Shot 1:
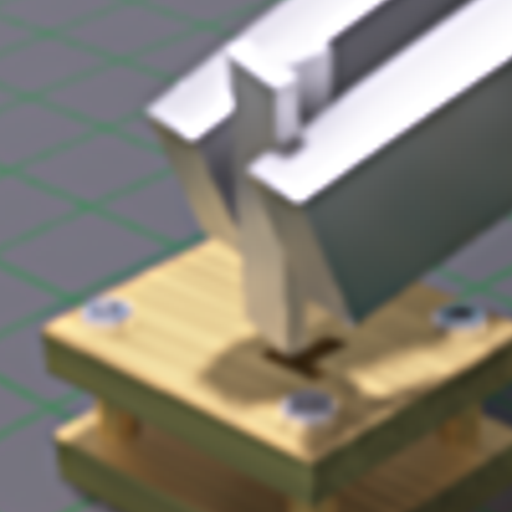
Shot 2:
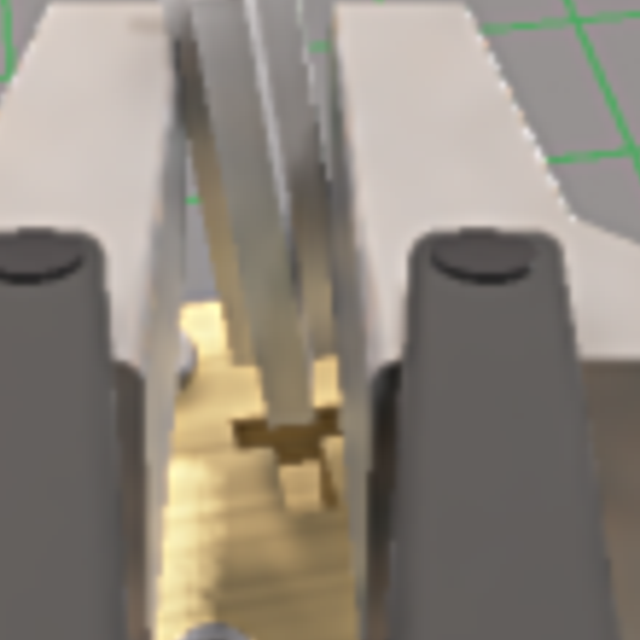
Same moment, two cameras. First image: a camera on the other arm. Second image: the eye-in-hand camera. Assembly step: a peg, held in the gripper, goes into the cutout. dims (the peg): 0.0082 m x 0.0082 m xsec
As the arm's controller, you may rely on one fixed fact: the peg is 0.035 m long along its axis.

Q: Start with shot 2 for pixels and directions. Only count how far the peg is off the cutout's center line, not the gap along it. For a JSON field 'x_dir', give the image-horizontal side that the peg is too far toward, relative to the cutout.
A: left
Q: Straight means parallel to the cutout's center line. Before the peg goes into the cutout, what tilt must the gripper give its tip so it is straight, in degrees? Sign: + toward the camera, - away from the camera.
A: -5°
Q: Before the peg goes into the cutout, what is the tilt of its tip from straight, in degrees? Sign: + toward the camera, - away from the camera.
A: +5°
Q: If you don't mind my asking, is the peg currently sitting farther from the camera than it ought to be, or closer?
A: farther
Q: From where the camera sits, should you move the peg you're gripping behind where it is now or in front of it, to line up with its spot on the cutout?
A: In front
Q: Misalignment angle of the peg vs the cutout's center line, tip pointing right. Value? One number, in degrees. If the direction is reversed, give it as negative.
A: +8
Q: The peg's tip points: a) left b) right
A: b
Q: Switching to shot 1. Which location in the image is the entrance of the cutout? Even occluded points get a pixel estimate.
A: (312, 353)
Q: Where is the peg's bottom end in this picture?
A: (296, 321)
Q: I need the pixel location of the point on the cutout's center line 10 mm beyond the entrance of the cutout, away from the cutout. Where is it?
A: (309, 275)
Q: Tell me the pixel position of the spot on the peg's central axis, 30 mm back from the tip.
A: (286, 93)
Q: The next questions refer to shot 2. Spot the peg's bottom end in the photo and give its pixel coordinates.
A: (291, 379)
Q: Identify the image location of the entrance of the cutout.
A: (301, 460)
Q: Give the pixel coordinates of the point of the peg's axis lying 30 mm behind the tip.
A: (228, 18)
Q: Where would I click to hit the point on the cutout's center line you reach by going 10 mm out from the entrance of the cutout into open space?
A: (303, 364)
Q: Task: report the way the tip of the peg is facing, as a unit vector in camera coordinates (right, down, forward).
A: [0.13, 0.85, 0.51]
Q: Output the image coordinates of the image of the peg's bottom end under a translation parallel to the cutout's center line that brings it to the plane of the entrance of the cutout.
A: (290, 430)
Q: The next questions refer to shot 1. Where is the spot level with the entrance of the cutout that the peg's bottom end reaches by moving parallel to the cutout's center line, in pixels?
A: (297, 363)
